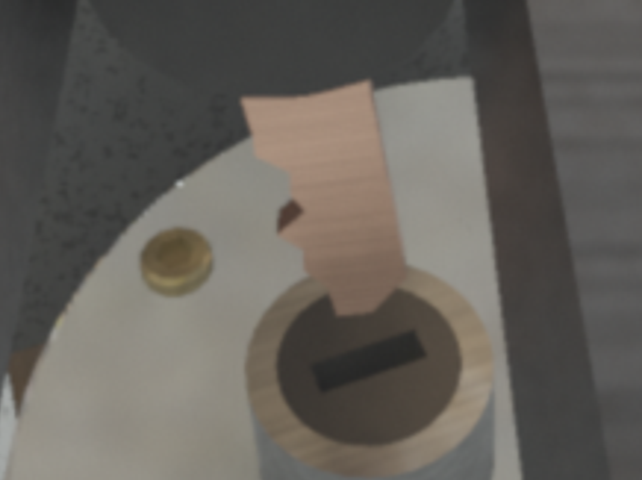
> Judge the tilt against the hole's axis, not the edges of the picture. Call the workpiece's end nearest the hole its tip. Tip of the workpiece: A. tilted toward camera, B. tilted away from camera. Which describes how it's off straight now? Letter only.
A

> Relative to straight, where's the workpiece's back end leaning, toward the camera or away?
It's leaning away from the camera.

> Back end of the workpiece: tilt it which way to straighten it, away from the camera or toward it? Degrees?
Toward the camera, 4°

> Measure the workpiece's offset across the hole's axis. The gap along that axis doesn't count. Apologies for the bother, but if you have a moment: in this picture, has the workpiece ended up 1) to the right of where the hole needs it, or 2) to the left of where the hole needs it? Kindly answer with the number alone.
2

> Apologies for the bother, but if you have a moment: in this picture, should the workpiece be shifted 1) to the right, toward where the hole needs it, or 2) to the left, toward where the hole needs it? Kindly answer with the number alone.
1

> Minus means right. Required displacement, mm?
-1 mm

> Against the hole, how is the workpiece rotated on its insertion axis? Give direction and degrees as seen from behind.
Clockwise 19°

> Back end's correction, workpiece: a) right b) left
a

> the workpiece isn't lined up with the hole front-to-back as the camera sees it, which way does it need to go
back, away from the camera
